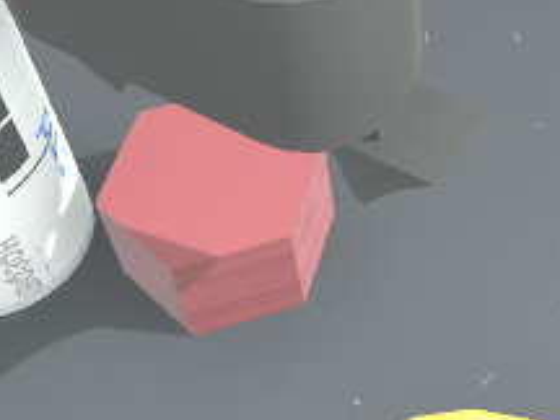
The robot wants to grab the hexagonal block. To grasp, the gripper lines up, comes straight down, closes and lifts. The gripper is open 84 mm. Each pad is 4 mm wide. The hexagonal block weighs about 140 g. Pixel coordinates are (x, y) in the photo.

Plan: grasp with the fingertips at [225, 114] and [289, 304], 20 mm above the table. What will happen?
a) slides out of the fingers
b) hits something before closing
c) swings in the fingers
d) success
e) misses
d
